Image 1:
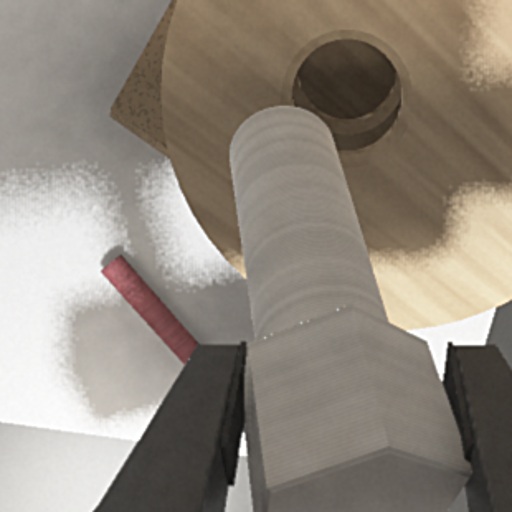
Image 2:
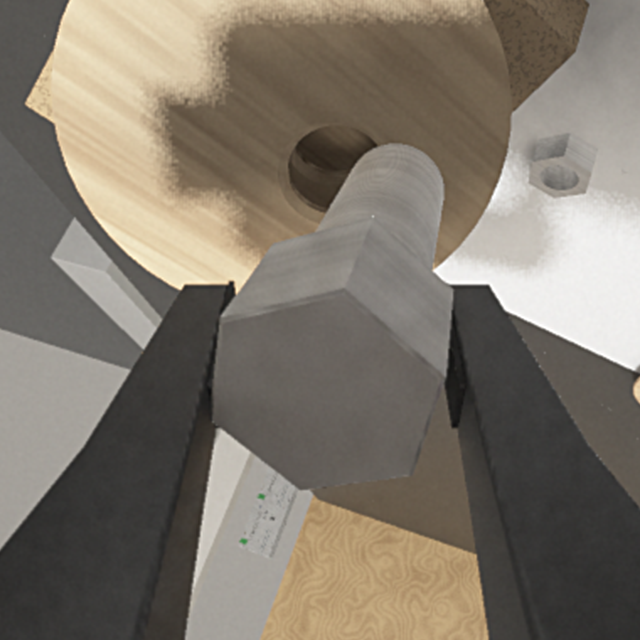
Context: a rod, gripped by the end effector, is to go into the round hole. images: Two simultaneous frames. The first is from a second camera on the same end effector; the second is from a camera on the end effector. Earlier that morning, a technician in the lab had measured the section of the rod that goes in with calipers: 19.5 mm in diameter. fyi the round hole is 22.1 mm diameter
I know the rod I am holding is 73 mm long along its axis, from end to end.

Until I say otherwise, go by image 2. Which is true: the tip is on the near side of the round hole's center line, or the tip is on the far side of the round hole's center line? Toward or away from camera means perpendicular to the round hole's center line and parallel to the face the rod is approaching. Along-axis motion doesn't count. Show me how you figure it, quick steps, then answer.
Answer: Image 2: tip at [395, 192], round hole at [336, 176]
Image 1: tip at [282, 156], round hole at [347, 103]
Let g be the gap along the axis, d the offset away from image 2's camera, and s the offset to the right in image 2
s ≈ 12.2 mm
In image 2 it looks 3.2 mm out along the axis: 0.48 g + 0.88 d - 0.07 s = 3.2
In image 1 it looks 8.9 mm out along the axis: 0.31 g - 0.95 d + 0.08 s = 8.9
Solving: g = 14.9 mm, d = -3.5 mm
So: near side
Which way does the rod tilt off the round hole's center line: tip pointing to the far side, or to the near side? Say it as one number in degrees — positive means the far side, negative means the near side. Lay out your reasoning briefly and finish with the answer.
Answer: Tip at [395, 192]
50 mm back along its center line: [354, 304]
If it were straight, that would be at [417, 366]
The difference has a component of 56.9 px to the near side
At about 5.21 px/mm, that's 56.9 / 5.21 = 10.9 mm
Its rear end leans asin(10.9 / 50) = 13° that way, so its tip points to the far side
So: 13
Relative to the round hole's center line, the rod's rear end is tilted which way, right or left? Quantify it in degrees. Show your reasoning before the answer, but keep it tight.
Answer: Tip at [395, 192]
50 mm back along its center line: [354, 304]
If it were straight, that would be at [417, 366]
The difference has a component of 59.6 px left
At about 7.05 px/mm, that's 59.6 / 7.05 = 8.5 mm
Its rear end leans asin(8.5 / 50) = 10° that way, so its tip points right
So: 10° left
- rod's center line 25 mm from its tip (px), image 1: [302, 245]
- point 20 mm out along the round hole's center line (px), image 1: [347, 142]
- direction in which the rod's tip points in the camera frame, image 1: [-0.19, -0.80, 0.58]
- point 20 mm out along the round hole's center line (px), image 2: [336, 225]
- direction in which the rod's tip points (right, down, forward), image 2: [0.19, -0.49, 0.85]
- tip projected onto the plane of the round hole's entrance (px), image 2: [390, 157]
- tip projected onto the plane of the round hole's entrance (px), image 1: [288, 126]
